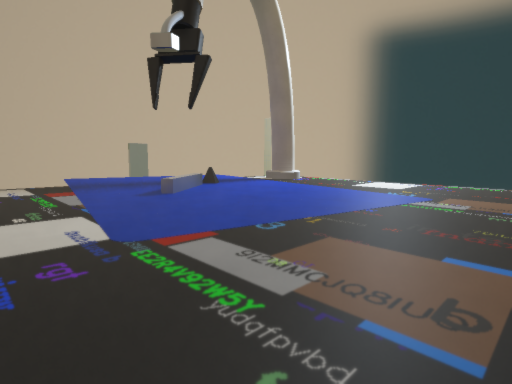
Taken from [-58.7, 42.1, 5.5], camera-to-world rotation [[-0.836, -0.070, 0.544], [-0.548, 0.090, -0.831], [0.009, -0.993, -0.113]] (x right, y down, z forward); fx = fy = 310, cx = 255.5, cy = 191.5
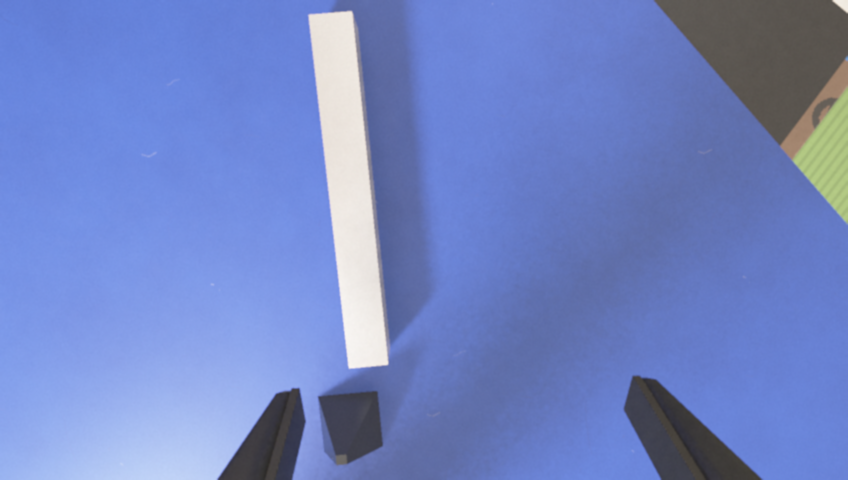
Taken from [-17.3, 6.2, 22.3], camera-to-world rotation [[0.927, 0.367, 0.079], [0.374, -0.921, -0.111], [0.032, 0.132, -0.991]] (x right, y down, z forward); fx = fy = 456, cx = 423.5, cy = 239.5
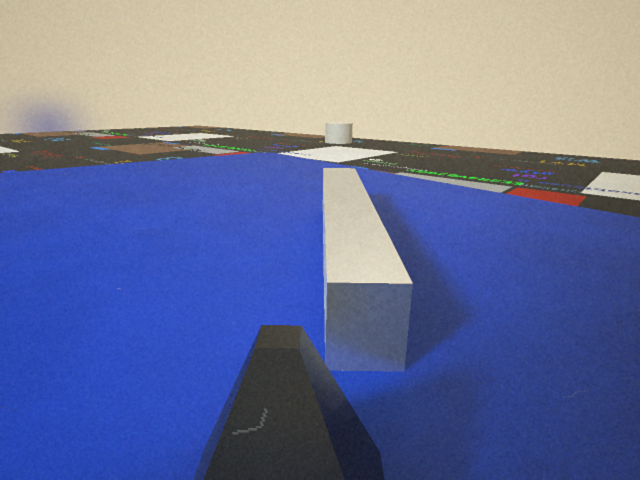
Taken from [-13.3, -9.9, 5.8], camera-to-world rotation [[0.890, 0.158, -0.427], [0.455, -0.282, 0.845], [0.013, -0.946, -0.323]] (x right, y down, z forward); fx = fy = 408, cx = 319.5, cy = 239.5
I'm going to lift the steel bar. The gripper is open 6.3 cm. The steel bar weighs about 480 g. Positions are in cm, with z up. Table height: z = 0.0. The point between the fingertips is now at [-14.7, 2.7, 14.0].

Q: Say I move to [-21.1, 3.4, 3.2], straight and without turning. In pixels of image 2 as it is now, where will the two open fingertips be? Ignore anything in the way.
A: [223, 208] and [376, 204]

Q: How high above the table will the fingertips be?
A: 3.2 cm

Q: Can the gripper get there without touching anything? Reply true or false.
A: true

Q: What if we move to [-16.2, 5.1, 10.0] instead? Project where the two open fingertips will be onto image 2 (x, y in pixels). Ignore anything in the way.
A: [316, 232] and [548, 226]

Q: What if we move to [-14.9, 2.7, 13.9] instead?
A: [294, 398] and [615, 386]

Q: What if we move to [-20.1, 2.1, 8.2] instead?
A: [176, 269] and [380, 263]

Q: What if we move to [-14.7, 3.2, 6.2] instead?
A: [357, 286] and [531, 281]

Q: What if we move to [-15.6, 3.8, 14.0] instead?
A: [281, 332] and [612, 321]

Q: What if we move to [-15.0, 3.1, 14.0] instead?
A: [298, 377] and [624, 365]

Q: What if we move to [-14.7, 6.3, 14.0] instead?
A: [371, 230] and [708, 221]

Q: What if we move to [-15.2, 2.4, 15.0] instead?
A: [260, 438] and [626, 423]
